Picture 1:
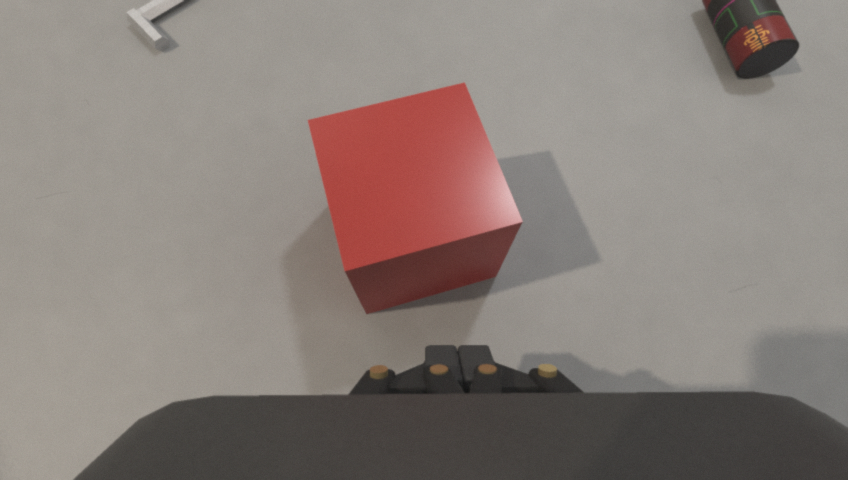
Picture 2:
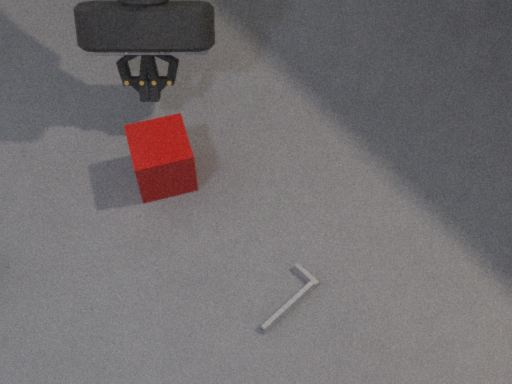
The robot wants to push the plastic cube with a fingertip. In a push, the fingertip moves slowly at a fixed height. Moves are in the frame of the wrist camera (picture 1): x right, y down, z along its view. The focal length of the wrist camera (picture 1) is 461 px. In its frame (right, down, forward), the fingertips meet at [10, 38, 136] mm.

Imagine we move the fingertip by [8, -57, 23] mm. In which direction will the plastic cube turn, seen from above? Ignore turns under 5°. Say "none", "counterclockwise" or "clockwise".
counterclockwise

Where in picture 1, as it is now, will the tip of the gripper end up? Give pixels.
[474, 184]

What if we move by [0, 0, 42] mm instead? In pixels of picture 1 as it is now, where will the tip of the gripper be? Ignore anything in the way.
[449, 338]

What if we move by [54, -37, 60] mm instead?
[573, 241]

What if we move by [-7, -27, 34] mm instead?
[430, 269]

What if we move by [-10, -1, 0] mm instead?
[422, 366]
